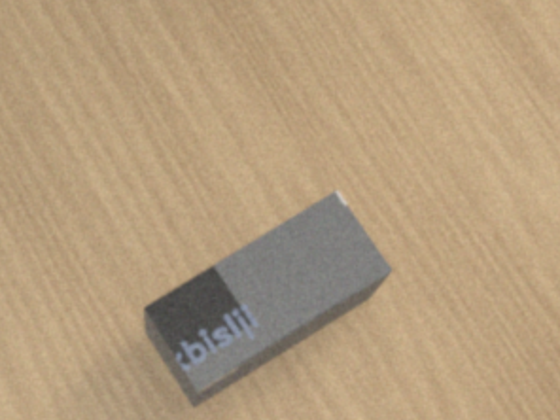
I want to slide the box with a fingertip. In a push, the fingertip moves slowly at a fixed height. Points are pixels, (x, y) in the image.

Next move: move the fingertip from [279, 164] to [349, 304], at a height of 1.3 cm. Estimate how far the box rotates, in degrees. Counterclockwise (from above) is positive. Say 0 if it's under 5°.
-48
